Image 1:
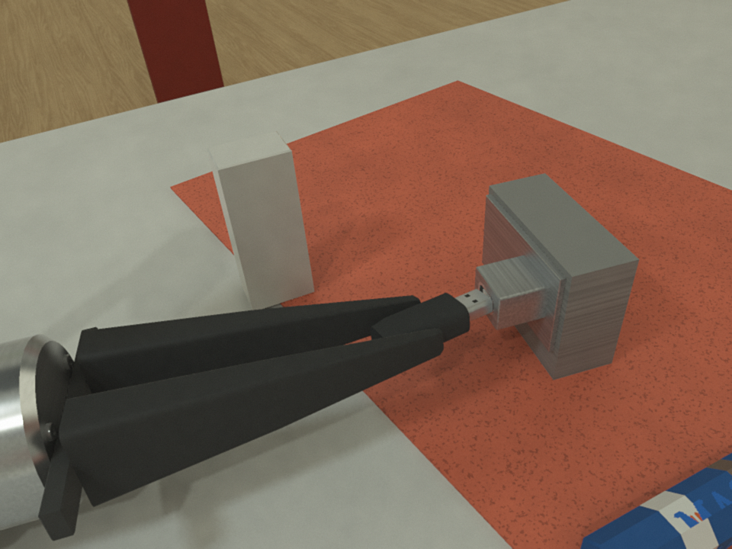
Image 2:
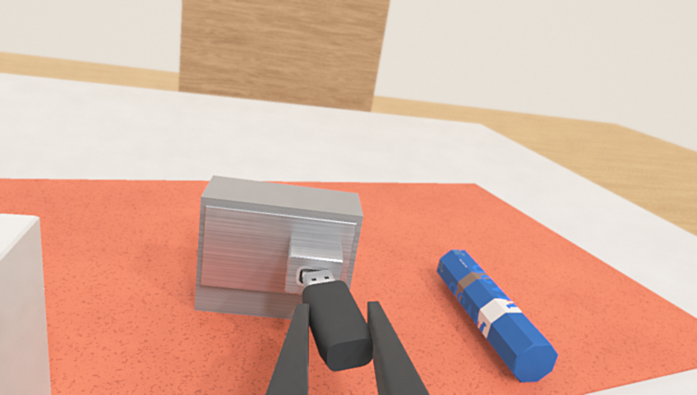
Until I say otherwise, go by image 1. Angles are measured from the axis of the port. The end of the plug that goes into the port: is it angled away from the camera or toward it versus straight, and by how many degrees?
Away from the camera, 10°
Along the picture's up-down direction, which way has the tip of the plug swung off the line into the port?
Upward
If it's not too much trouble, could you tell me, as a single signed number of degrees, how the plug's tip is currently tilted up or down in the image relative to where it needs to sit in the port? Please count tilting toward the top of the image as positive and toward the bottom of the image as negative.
+8°
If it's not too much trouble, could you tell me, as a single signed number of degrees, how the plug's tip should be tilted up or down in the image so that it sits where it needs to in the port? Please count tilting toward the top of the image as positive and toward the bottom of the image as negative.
-8°
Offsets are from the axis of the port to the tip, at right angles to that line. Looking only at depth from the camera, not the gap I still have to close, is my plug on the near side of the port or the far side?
It's on the near side.
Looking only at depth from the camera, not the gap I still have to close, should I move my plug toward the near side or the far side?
Toward the far side.
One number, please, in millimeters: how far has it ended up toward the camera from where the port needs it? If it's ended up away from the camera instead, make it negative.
+1 mm
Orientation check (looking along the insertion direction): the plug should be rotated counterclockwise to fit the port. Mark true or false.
False
